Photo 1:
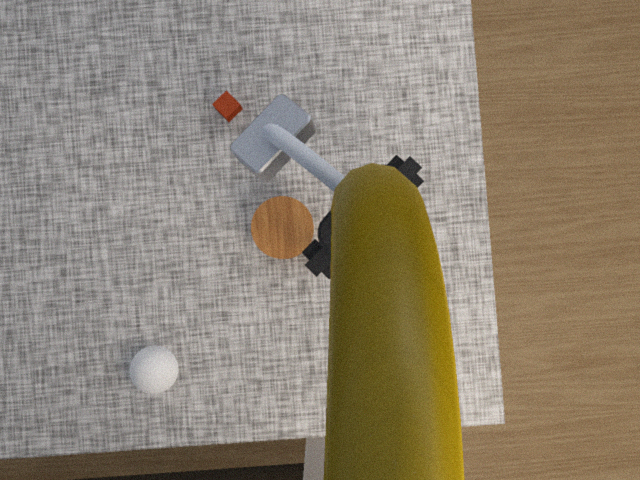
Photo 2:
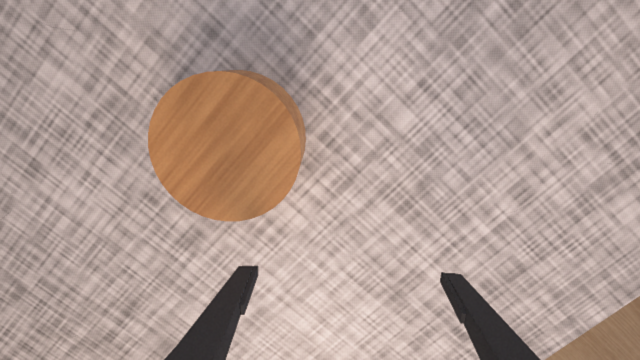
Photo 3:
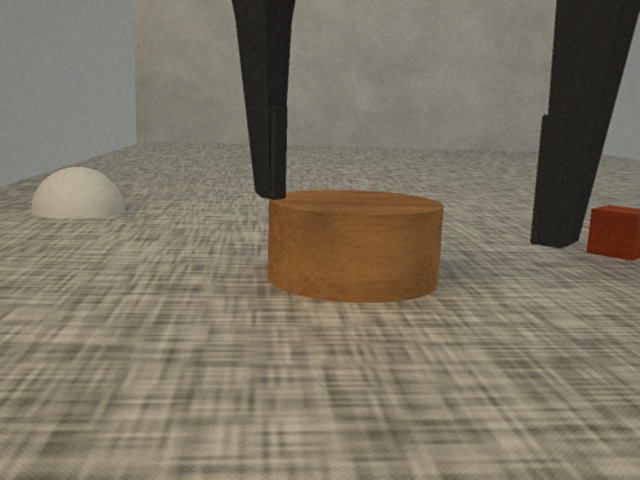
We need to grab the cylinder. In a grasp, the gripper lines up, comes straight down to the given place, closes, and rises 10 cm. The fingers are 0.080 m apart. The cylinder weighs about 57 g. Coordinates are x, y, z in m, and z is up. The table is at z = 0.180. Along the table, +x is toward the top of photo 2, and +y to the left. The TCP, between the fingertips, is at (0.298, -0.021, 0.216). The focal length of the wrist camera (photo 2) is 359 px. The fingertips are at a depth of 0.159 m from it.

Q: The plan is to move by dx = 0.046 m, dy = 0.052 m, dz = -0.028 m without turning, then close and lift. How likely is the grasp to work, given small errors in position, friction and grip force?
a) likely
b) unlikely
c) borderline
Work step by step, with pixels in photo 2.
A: Open fingertips: (157, 152) and (322, 157)
Their height above the table: 0.008 m
Way in: clear.
The fingers overlap it by 0.022 m from their tips.
Width at the pads: 0.062 m
Once gripped, the pads press on it about 5° from head-on.
Weight: about 57 g
Center of mass: (233, 143), 0.007 m horizontally from the middle of where it's gripped
The pads can hold that.
Answer: a

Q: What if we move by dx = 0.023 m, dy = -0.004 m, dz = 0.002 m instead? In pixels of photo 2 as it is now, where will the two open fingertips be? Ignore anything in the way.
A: (264, 224) and (457, 231)

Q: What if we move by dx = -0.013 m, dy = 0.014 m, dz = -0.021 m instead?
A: (240, 269) and (398, 275)

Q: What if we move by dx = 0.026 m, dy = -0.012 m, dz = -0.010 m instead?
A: (285, 208) and (466, 214)

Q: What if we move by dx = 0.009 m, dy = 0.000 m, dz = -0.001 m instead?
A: (257, 249) and (441, 256)

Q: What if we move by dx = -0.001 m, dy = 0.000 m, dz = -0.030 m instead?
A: (269, 240) and (423, 245)

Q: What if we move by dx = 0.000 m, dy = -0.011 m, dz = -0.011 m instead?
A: (287, 257) and (457, 263)

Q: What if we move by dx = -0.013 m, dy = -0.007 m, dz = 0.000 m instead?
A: (276, 294) and (454, 301)

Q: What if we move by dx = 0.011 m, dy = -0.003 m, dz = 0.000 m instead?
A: (263, 248) and (449, 254)
